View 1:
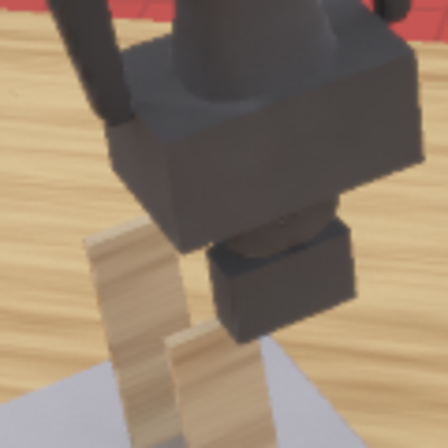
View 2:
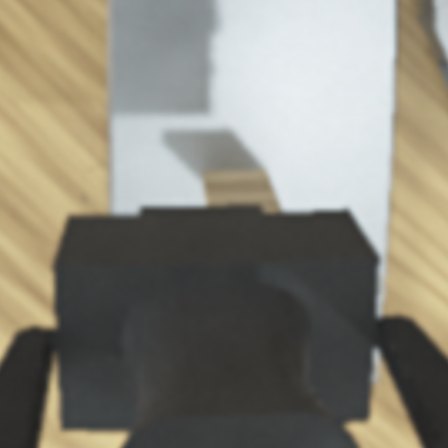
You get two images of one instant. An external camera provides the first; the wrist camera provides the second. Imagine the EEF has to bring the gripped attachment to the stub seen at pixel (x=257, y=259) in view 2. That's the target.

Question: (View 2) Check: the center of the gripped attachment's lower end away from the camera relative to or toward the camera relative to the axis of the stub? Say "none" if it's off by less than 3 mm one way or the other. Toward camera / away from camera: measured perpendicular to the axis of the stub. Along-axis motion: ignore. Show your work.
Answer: View 2: leading end at [200, 228], stub at [257, 259]
View 1: leading end at [287, 308], stub at [209, 325]
Let g be the gap along the axis, d the offset away from view 2's camera, and s the offset to the right in view 2
s ≈ -7.5 mm
In view 2 it looks -6.8 mm out along the axis: 0.43 g + 0.9 d + 0.05 s = -6.8
In view 1 it looks 0.3 mm out along the axis: 0.79 g + 0.53 d - 0.3 s = 0.3
Solving: g = 3.4 mm, d = -8.8 mm
Final answer: toward

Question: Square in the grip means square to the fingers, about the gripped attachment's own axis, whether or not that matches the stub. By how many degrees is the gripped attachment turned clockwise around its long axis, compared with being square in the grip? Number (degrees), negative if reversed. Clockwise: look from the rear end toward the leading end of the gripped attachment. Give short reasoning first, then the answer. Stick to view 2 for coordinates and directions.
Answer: Across its leading end, its midline runs from [139, 228] to [261, 226]
Square in the fingers, that would run from [139, 228] to [261, 226]
So it's rolled about 0°
Final answer: 0

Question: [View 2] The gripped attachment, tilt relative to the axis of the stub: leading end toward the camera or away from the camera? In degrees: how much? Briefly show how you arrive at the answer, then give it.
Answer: Leading end at [200, 228]
50 mm back along its center line: [222, 391]
If it were straight, that would be at [225, 408]
The difference has a component of 17.7 px toward the camera
At about 7.84 px/mm, that's 17.7 / 7.84 = 2.3 mm
Its rear end leans asin(2.3 / 50) = 3° that way, so its leading end points away from the camera
Final answer: 3 degrees away
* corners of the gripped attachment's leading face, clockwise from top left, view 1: [214, 317], [333, 269], [359, 298], [239, 348]
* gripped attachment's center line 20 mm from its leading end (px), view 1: [271, 191]
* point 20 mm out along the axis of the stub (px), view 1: [186, 208]
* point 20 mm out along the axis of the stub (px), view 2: [272, 317]
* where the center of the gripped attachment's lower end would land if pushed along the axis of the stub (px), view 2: [199, 220]
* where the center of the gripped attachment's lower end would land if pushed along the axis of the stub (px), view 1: [290, 327]
